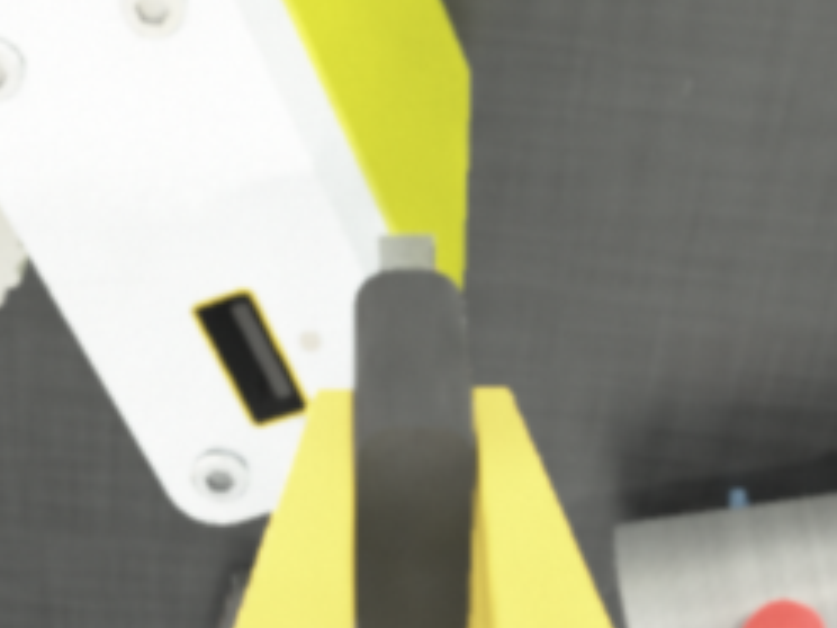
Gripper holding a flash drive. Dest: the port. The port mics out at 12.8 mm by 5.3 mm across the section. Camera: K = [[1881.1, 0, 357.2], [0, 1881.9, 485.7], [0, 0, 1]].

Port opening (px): [252, 359]
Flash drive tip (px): [403, 302]
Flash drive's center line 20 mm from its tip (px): [409, 437]
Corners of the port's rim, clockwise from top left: [191, 308], [248, 288], [310, 409], [255, 426]
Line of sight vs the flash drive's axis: 27 degrees
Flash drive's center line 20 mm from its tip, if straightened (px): [391, 449]
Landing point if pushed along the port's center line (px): [407, 254]
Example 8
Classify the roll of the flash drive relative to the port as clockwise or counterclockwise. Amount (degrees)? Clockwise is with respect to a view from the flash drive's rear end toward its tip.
23 degrees clockwise
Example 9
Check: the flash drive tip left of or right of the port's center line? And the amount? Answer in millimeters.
11.5 mm right
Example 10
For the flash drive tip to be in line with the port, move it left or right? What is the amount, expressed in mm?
11.5 mm left
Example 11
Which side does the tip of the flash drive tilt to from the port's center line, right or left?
Left
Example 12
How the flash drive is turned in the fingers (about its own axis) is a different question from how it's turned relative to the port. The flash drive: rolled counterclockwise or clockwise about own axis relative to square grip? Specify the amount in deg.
0 degrees
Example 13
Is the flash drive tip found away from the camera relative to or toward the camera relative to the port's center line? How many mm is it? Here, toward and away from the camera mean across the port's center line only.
12.2 mm toward
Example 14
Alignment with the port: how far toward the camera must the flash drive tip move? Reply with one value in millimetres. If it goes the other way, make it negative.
-12.2
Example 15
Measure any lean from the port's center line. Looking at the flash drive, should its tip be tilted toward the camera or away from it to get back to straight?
toward
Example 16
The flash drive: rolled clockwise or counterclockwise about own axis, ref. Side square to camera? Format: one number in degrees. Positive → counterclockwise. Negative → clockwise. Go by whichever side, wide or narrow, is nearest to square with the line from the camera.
-3
